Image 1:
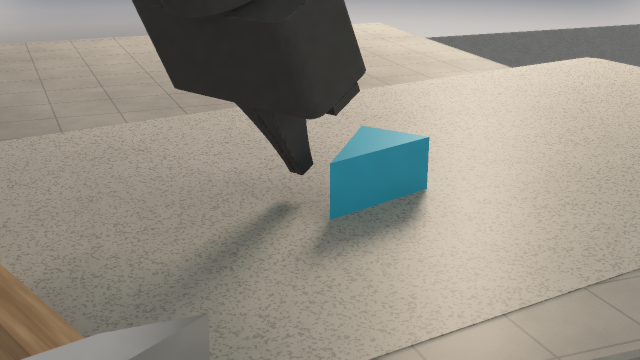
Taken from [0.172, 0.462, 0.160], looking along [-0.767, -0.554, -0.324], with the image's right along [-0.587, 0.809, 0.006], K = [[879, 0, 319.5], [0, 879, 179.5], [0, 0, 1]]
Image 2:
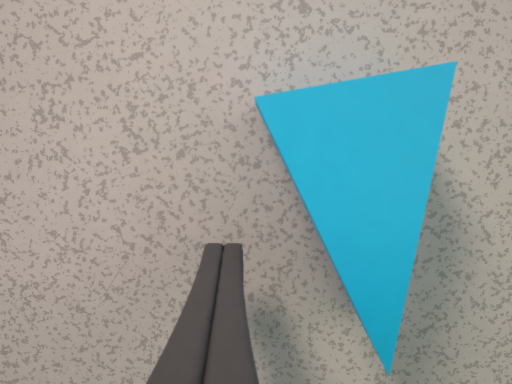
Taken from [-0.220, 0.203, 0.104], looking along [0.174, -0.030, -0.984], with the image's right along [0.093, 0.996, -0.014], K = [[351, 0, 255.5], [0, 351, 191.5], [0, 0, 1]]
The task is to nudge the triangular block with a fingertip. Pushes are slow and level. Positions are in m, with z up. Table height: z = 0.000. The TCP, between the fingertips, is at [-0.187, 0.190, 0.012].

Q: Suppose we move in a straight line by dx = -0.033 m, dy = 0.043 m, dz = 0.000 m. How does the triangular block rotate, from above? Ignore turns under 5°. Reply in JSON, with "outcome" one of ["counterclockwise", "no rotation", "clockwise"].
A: {"outcome": "clockwise"}
